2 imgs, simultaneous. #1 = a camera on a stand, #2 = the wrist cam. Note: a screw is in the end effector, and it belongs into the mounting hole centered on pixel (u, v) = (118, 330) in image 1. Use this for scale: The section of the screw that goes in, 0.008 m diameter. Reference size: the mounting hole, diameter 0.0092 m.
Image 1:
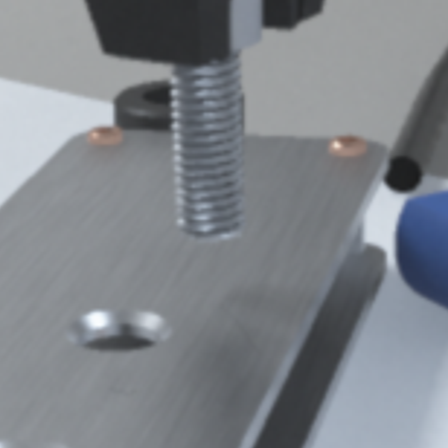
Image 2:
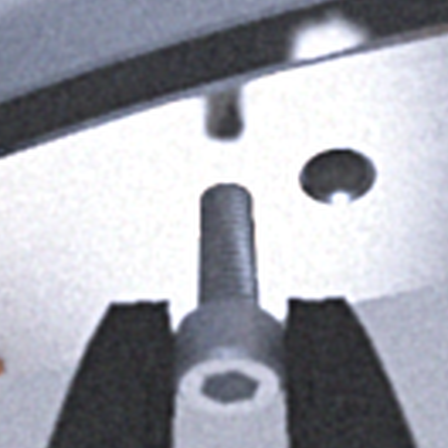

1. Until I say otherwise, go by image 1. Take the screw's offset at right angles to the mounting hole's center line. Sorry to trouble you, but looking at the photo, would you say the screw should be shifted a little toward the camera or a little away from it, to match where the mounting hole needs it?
toward

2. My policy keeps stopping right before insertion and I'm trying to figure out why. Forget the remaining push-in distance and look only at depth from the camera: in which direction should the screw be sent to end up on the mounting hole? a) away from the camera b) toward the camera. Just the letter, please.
b

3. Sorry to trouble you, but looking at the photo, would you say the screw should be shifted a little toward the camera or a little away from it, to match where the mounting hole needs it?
toward

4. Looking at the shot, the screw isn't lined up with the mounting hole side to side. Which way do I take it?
Left
